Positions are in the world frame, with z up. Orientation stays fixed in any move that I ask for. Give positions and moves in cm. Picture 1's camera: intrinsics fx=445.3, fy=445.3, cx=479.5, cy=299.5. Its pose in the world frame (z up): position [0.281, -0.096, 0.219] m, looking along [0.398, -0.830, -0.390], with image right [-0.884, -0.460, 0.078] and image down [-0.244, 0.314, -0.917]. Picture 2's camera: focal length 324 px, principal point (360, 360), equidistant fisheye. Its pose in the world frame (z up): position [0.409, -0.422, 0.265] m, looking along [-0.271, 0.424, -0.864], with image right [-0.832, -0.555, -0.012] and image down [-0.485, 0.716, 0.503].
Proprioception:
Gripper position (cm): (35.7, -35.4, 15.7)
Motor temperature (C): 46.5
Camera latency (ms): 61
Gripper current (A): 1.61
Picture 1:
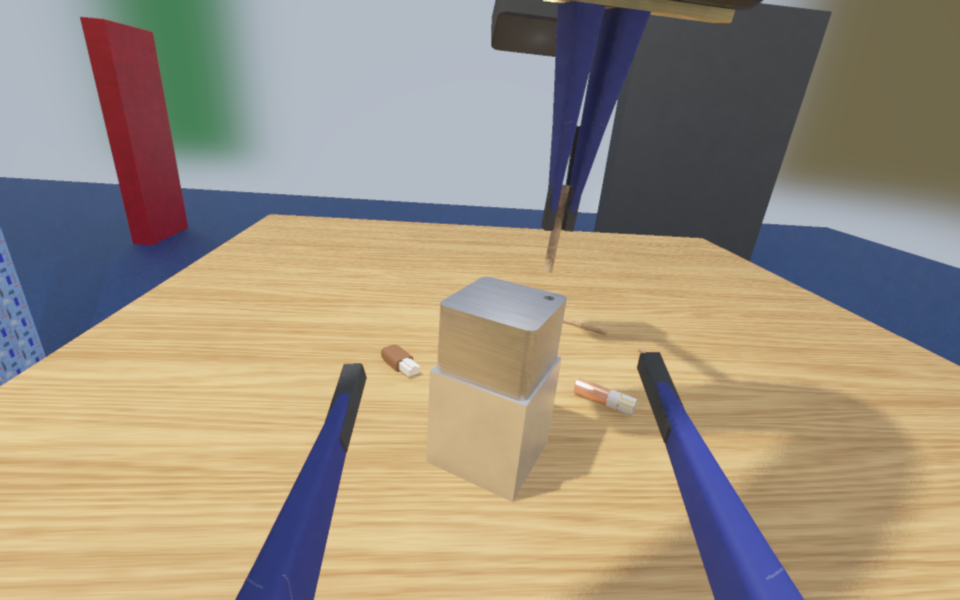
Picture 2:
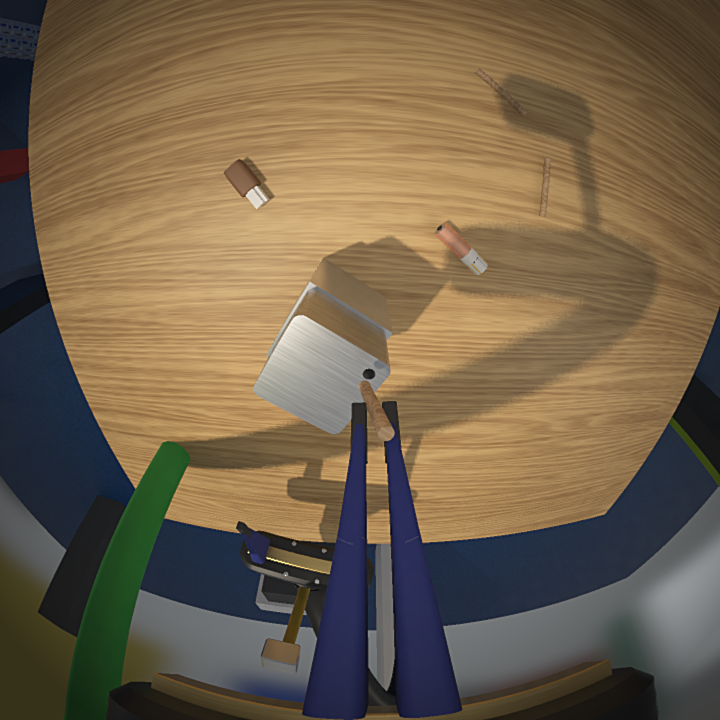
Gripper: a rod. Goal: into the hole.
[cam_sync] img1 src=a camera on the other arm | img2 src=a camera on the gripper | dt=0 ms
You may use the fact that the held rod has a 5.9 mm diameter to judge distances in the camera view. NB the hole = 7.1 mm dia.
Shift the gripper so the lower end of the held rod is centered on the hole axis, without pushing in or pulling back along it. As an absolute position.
(35.3, -35.3, 15.7)
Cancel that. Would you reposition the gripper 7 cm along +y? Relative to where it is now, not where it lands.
(0.0, 7.0, 0.0)
